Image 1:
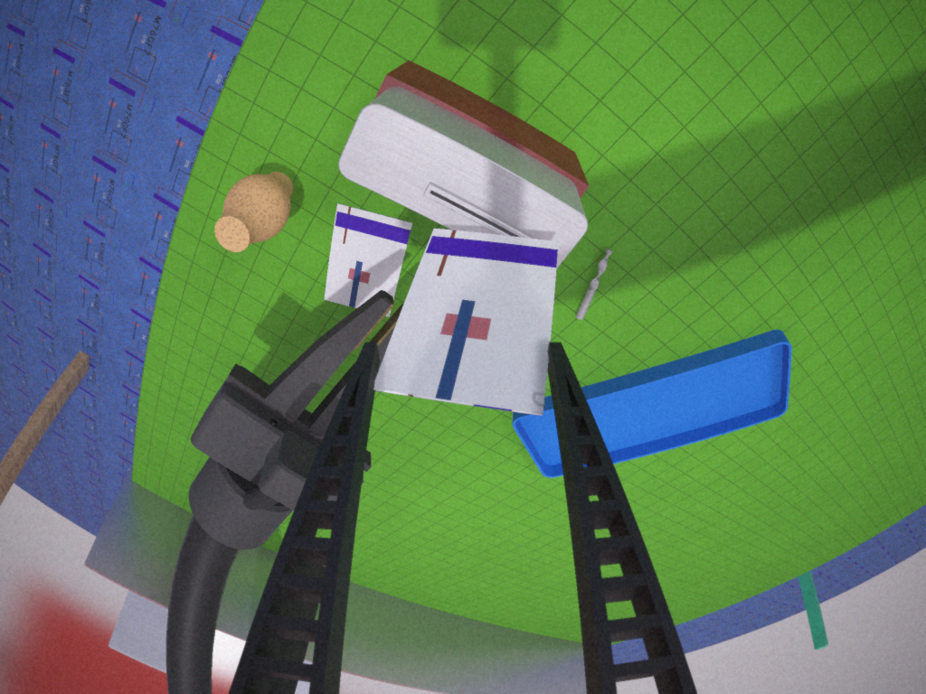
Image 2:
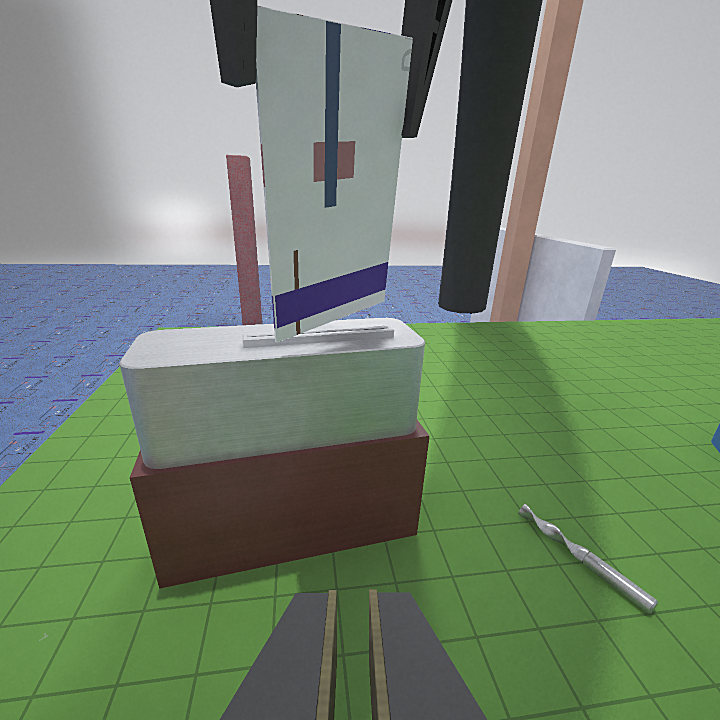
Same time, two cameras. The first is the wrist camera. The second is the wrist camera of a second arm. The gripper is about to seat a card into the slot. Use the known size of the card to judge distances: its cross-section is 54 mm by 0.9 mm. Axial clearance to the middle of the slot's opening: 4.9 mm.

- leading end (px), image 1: (495, 234)
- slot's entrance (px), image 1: (486, 221)
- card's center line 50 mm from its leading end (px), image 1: (475, 318)
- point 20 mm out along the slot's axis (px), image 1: (484, 243)
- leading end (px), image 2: (335, 319)
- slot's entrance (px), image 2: (320, 331)
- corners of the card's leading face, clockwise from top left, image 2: (278, 340), (380, 301), (381, 302), (280, 342)
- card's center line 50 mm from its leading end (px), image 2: (339, 177)
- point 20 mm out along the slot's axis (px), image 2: (320, 280)
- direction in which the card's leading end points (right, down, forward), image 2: [-0.06, 0.82, 0.58]
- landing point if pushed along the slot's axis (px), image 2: (335, 332)
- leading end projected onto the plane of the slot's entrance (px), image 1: (495, 229)
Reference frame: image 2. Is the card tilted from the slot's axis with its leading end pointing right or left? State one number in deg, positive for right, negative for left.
-1.0
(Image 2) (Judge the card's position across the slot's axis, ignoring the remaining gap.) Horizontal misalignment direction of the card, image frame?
right
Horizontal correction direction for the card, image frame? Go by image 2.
left
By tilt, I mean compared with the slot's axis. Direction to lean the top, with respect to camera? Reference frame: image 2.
Away from the camera.
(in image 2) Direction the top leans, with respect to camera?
Toward the camera.
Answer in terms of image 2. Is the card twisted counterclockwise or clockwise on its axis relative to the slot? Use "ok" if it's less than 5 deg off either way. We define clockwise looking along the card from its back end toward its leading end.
counterclockwise
